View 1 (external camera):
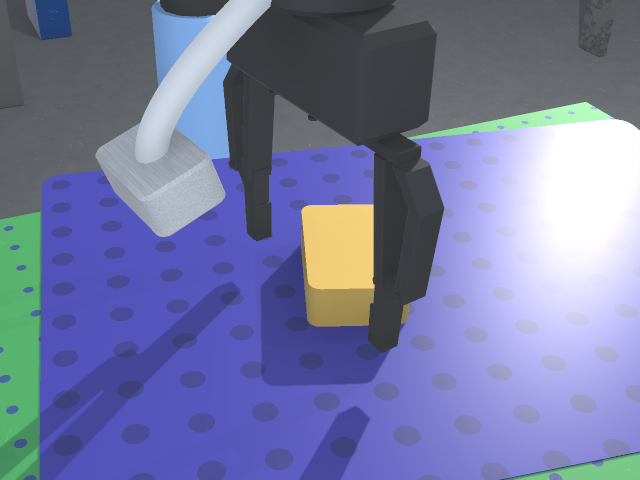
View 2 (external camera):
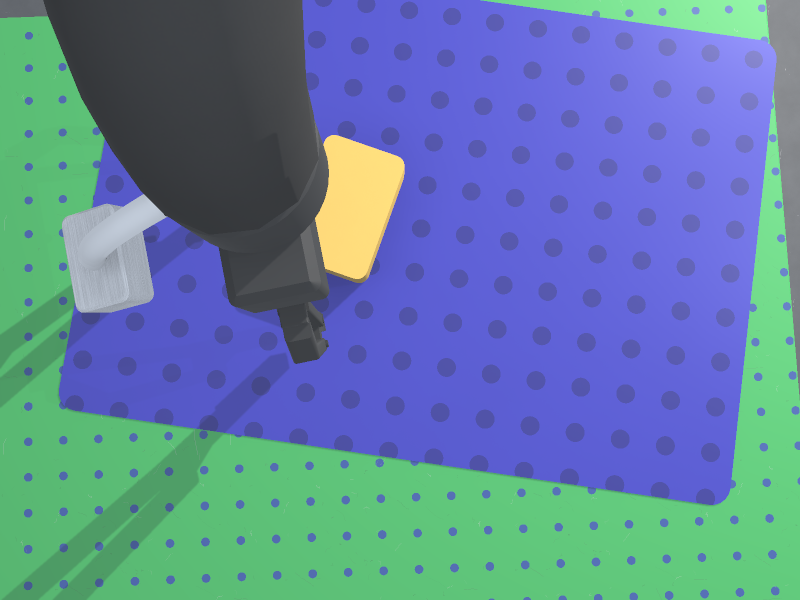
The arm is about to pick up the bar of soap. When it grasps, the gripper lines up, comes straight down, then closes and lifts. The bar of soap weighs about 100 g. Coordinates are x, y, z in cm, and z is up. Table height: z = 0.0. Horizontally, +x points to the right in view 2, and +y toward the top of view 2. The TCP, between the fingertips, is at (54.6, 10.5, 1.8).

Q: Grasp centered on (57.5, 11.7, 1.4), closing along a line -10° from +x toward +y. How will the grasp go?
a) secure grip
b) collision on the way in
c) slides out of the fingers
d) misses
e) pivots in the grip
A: a
